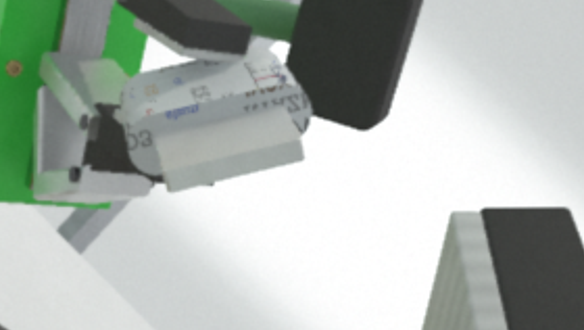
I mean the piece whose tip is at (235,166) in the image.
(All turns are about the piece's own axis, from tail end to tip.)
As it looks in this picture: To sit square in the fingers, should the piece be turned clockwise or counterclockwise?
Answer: clockwise

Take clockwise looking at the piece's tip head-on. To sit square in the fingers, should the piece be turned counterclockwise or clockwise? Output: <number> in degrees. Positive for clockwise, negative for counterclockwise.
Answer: 25.3

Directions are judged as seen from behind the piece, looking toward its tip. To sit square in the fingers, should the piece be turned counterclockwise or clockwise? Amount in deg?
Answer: counterclockwise, 25.3 deg

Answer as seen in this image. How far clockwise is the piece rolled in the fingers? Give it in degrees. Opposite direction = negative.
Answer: -25.3
